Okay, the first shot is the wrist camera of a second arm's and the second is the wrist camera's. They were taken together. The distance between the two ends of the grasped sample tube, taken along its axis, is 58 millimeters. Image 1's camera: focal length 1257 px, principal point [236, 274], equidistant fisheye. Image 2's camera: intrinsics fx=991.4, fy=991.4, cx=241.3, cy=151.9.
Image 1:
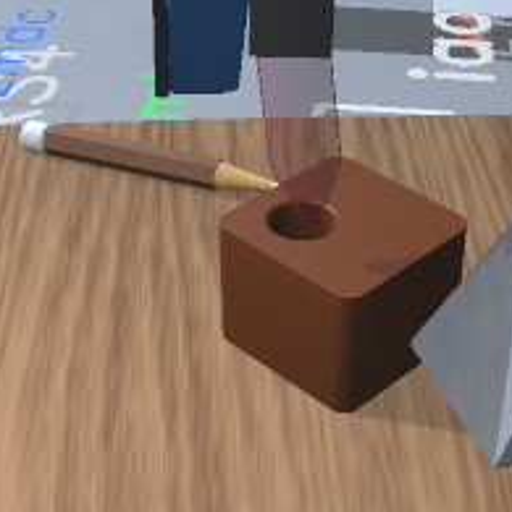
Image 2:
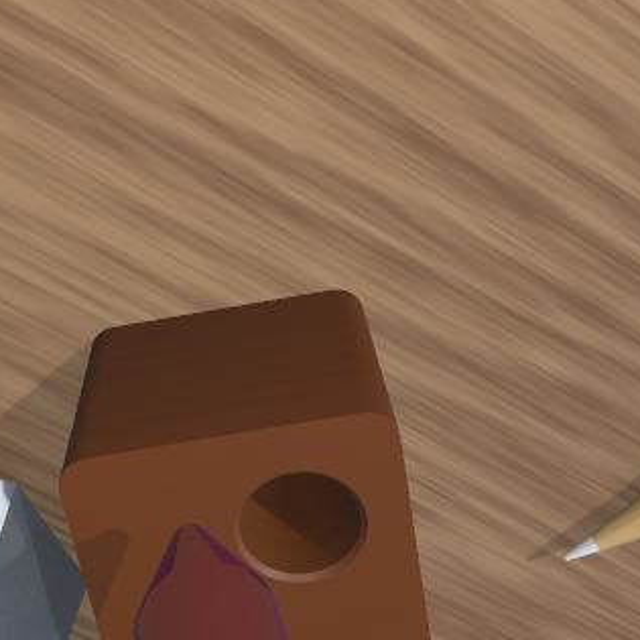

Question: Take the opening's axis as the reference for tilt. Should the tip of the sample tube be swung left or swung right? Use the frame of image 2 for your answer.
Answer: It should be swung right.

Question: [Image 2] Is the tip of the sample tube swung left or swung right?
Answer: It's swung left.

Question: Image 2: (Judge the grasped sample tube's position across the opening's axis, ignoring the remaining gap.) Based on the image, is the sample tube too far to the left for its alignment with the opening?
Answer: Yes

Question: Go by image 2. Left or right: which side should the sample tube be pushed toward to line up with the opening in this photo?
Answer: right

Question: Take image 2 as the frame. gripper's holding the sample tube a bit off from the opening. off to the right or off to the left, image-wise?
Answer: to the left

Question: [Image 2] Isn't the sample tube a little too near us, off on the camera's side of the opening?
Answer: Yes

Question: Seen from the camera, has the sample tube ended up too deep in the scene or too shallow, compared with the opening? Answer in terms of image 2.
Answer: Too shallow

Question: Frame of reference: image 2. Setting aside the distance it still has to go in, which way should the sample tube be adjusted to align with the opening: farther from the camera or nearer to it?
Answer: Farther
